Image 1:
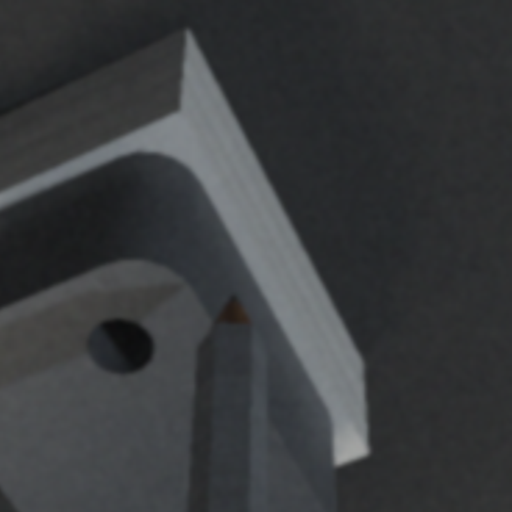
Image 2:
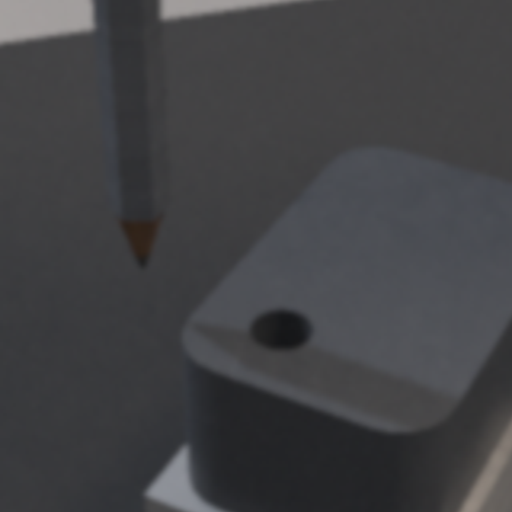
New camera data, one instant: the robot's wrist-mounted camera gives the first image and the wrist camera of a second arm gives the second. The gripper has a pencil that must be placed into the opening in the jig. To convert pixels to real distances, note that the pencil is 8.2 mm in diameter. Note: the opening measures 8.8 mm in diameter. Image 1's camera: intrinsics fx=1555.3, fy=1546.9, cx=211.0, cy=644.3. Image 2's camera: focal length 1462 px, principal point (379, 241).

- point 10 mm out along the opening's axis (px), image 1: (115, 394)
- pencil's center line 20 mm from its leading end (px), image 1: (230, 400)
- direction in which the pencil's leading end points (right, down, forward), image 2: [-0.05, 0.80, 0.60]
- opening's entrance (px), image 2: (281, 329)
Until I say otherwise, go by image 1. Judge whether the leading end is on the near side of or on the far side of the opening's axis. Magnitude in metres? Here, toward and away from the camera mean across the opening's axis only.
0.014 m to the near side
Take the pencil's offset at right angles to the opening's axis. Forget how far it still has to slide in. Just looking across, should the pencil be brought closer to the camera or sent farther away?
farther away
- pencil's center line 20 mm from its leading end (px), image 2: (135, 143)
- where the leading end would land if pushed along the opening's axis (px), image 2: (145, 308)
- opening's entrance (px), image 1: (120, 347)
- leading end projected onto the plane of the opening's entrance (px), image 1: (234, 264)
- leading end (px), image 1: (233, 298)
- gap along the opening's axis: 0.007 m
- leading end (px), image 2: (143, 266)
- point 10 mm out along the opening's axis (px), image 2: (282, 272)
